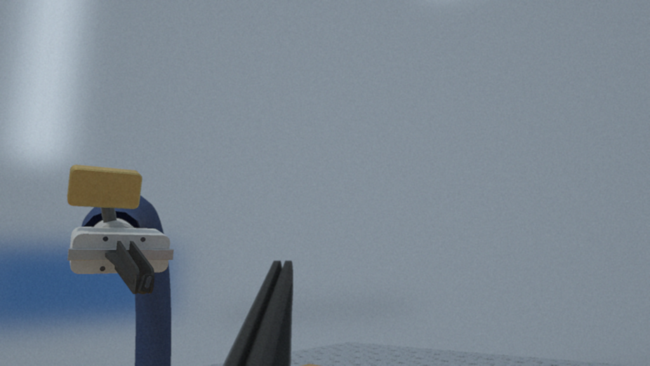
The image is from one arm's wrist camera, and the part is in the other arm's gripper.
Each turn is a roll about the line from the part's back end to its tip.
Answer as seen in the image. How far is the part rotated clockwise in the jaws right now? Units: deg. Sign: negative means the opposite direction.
15
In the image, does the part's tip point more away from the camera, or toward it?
toward
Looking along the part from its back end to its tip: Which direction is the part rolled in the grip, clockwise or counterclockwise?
counterclockwise
